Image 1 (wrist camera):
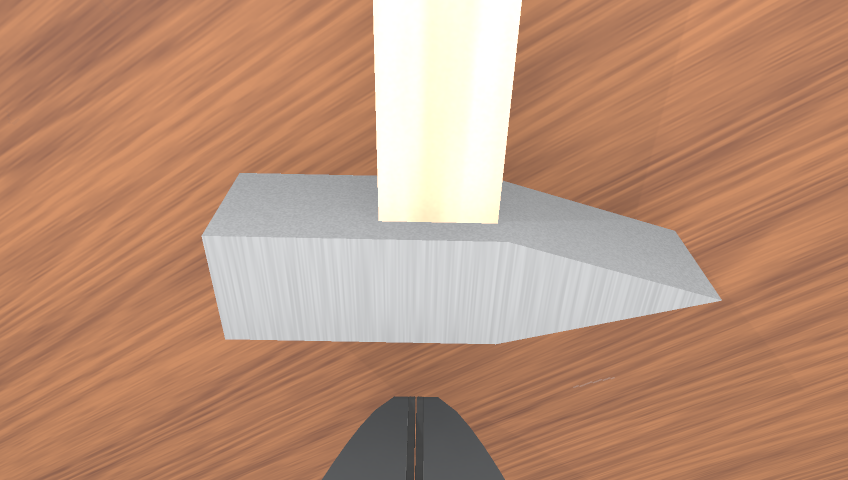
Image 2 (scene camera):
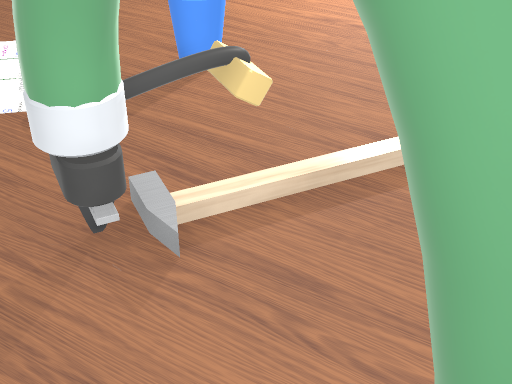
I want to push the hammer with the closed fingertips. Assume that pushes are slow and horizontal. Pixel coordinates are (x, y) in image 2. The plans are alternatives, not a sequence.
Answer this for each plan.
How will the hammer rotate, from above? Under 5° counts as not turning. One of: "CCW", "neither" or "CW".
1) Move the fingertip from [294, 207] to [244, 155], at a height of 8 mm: CCW
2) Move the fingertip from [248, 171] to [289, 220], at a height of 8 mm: CW
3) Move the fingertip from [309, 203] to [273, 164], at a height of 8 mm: CCW
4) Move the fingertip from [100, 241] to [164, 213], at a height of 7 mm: neither
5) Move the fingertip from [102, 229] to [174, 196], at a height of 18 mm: neither
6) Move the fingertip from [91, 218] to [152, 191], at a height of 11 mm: CW
